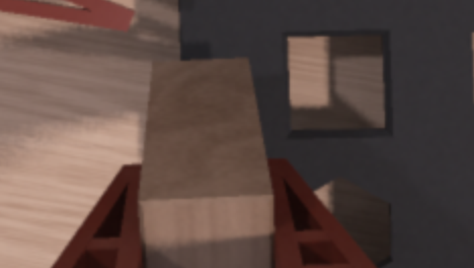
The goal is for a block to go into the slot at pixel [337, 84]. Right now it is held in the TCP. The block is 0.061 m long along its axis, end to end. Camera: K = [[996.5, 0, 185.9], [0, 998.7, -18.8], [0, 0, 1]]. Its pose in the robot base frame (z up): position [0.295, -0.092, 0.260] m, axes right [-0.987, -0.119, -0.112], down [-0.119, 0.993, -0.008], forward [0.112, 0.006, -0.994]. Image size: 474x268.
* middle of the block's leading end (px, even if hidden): [202, 103]
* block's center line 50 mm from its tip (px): [207, 224]
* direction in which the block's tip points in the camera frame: [0.00, -0.25, 0.97]

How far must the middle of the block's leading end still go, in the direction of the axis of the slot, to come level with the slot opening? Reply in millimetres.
Can't tell exactly from nearly end-on: probably 4 to 27 mm. A look from the side would settle it.
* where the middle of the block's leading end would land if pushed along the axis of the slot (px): [207, 97]
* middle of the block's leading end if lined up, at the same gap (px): [339, 89]

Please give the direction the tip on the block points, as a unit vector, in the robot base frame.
[0.14, -0.25, -0.96]

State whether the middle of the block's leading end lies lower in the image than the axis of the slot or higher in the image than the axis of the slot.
lower

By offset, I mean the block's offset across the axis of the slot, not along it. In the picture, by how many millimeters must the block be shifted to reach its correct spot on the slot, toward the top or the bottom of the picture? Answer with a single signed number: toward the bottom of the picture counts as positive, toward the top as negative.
-3 mm

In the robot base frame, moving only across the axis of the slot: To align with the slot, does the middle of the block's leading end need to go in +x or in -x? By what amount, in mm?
-x, 27 mm

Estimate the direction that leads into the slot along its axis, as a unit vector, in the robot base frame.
[0.00, 0.00, -1.00]

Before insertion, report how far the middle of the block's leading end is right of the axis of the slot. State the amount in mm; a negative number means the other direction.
-27

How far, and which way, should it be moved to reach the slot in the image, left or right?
27 mm right

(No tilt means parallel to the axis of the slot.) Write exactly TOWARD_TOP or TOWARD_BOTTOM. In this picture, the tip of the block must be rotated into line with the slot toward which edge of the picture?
TOWARD_BOTTOM

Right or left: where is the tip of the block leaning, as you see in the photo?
left

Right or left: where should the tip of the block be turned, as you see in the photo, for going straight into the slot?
right
